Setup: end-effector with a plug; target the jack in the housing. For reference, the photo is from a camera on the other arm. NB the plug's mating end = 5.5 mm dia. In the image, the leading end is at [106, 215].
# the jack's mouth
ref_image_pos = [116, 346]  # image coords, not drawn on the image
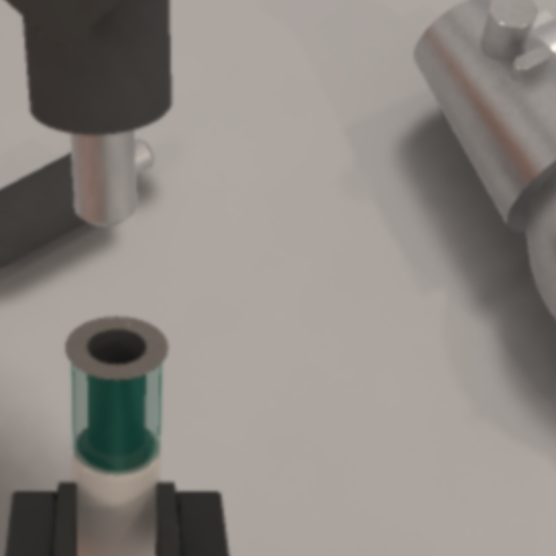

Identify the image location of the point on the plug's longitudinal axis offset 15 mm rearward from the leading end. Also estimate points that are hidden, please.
[98, 59]

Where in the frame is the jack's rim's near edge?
[116, 365]

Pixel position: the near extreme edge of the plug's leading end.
[106, 226]

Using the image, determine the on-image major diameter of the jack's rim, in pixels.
60 px

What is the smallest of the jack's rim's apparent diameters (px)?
36 px

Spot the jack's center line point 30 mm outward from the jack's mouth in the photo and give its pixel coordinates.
[117, 62]

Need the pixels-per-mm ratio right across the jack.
10.4

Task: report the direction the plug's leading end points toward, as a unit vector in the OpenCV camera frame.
[0.04, 0.89, 0.45]

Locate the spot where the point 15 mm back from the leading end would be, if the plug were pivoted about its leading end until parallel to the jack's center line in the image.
[106, 60]

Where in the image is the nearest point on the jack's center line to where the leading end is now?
[117, 197]

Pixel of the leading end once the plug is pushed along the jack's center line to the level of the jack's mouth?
[106, 367]

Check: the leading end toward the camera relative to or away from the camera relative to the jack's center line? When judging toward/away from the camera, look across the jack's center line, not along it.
toward

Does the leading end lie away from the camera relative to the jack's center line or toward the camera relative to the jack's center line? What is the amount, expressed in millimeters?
toward, 3.2 mm

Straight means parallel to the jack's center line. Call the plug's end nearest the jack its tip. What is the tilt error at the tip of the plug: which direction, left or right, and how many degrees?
Right, 2°

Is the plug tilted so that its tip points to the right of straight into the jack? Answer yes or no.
yes

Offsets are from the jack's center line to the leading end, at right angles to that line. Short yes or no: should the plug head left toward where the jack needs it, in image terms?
No
